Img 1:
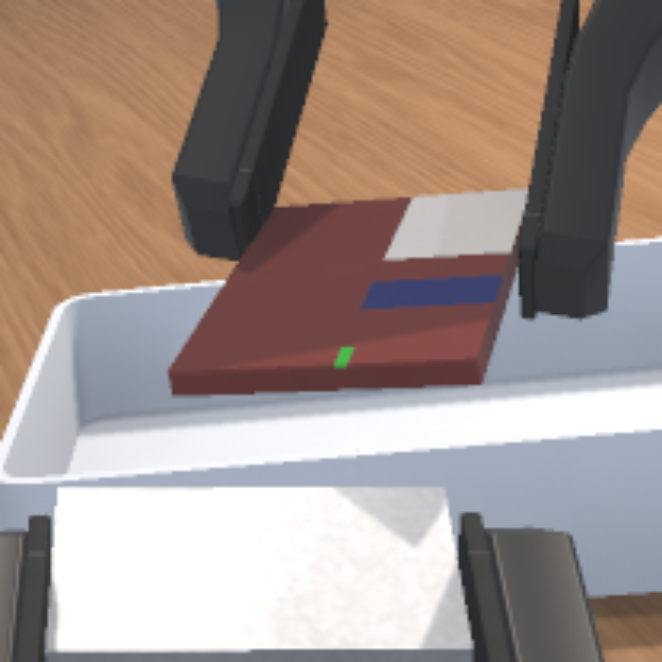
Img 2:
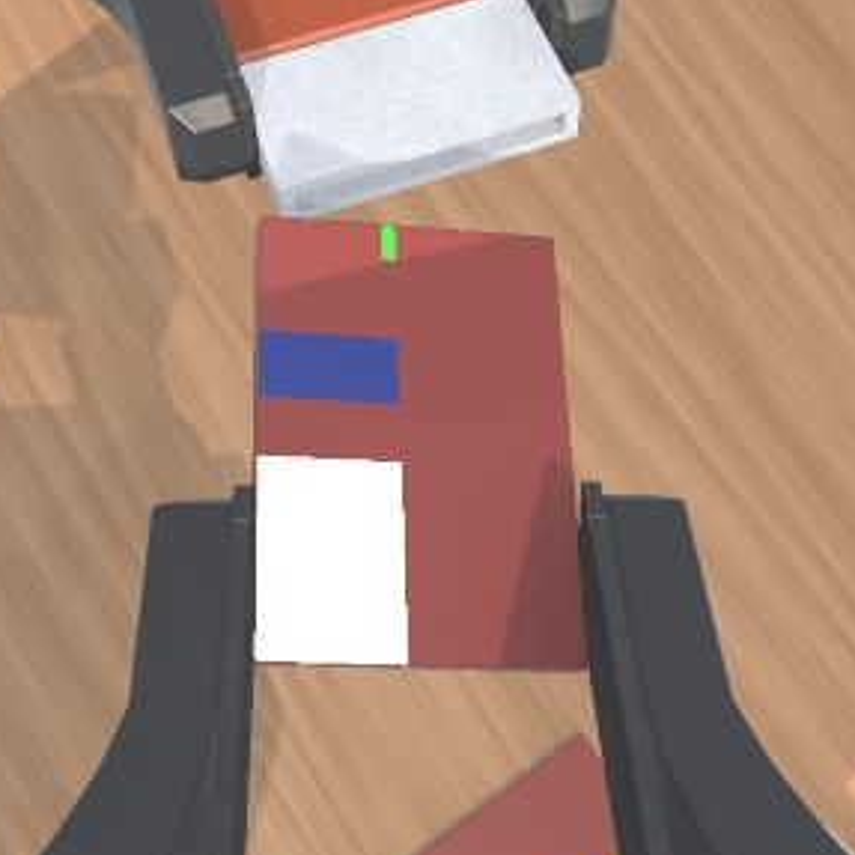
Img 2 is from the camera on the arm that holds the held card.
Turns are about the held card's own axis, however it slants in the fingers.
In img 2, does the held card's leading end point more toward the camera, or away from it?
away
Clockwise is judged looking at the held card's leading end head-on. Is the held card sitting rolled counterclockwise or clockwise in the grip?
counterclockwise
